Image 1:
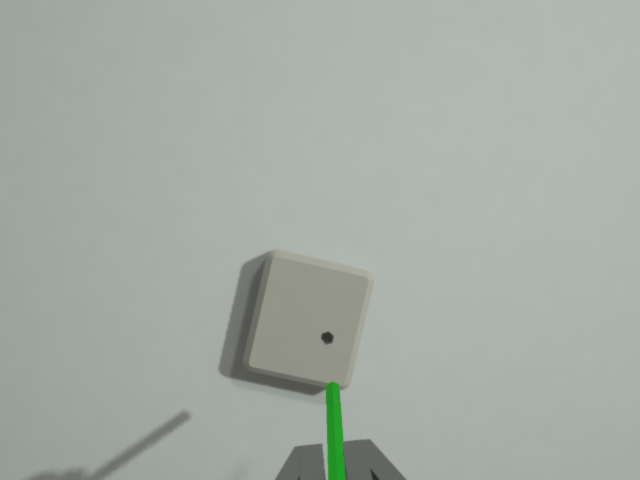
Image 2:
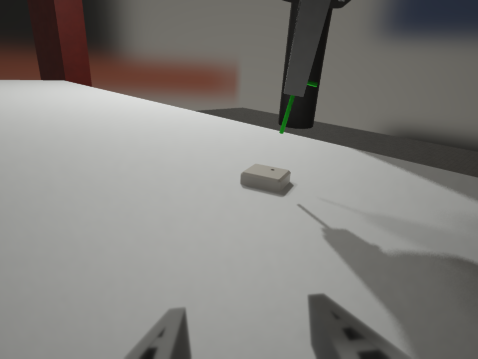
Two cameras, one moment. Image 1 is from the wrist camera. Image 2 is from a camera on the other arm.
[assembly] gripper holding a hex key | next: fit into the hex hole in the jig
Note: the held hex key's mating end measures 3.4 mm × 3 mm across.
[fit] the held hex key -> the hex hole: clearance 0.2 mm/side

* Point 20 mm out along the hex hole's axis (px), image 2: (275, 147)
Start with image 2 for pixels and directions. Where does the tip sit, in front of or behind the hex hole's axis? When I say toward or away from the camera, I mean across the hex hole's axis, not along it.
In front
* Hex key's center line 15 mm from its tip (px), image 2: (286, 115)
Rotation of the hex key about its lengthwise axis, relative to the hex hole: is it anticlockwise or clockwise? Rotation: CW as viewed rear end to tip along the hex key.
Anticlockwise
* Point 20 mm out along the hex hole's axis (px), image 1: (332, 355)
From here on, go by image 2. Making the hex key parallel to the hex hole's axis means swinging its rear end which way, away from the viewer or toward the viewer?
Away
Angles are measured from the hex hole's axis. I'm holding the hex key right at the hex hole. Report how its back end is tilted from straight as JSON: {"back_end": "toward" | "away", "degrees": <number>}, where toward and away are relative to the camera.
{"back_end": "toward", "degrees": 4}
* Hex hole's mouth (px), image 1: (327, 338)
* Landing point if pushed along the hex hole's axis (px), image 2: (277, 170)
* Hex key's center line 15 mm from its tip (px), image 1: (334, 426)
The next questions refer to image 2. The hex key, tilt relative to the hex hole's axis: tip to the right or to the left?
Left
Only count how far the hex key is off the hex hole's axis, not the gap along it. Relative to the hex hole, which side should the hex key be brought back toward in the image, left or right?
Left
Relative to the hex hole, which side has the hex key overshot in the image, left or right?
Right
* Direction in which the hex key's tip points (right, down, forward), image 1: [0.00, -0.22, 0.98]
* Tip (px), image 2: (281, 133)
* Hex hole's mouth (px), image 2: (272, 169)
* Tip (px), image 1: (332, 387)
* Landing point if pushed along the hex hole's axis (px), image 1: (324, 352)
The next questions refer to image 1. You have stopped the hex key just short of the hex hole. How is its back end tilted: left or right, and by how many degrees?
Left, 3°
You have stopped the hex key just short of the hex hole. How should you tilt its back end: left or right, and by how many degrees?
Right, 3°
